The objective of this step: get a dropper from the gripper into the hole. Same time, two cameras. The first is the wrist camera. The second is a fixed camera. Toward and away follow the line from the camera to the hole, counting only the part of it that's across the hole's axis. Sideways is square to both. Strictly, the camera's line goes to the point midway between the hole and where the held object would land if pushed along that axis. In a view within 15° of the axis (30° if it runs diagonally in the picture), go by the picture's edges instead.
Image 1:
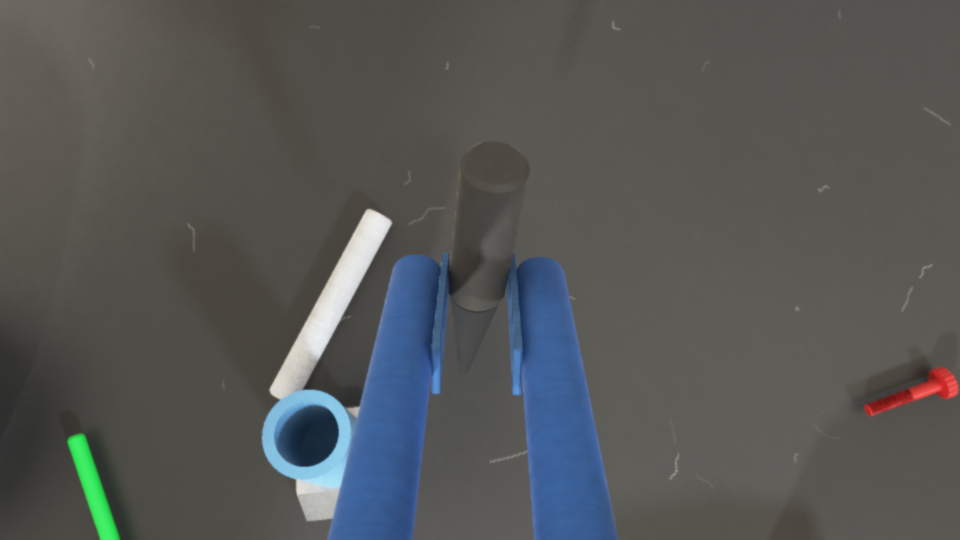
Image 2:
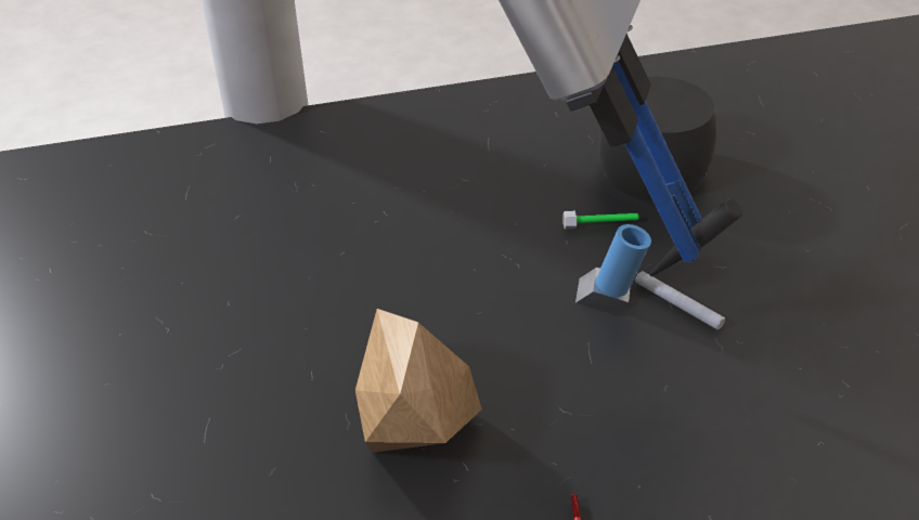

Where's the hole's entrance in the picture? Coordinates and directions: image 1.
(306, 433)

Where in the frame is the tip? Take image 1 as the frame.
(463, 369)

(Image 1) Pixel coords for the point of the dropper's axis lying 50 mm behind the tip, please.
(482, 246)

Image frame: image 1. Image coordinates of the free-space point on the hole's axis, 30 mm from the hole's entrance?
(279, 418)

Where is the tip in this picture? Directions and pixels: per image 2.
(651, 275)

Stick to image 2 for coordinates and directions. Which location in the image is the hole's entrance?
(634, 236)

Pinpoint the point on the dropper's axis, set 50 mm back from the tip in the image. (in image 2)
(705, 230)

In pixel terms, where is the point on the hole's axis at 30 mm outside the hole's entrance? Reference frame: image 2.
(650, 200)

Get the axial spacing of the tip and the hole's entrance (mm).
8.6 mm

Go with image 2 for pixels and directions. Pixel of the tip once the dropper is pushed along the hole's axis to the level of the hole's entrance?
(646, 285)

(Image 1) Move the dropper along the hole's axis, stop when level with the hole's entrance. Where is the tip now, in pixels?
(464, 376)

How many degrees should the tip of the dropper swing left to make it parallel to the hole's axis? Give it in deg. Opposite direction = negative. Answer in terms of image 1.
-4.8

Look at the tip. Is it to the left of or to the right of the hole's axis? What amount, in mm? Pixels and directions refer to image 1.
right, 39.6 mm

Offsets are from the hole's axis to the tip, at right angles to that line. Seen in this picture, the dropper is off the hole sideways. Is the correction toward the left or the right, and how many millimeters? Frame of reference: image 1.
Toward the left, 39.6 mm

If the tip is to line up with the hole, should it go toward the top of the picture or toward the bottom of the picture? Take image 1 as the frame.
down

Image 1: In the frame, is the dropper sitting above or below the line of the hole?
Above

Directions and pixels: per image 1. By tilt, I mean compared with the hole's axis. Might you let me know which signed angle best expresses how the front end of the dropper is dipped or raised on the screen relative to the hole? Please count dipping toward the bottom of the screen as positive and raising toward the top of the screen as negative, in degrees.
+18.4°

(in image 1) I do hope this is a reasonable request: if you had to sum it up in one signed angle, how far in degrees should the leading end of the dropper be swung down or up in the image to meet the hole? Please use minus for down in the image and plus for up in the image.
+18.4°

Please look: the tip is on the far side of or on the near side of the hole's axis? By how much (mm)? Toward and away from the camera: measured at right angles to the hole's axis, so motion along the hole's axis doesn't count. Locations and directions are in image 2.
near side, 37.7 mm

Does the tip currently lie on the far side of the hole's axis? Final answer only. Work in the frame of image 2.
no

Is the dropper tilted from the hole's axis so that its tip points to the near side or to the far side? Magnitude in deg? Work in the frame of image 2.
far side, 2.9°

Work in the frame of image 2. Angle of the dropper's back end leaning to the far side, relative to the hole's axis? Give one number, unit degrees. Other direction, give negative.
-2.9

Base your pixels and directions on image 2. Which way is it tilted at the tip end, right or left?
left

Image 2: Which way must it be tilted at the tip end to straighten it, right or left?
right
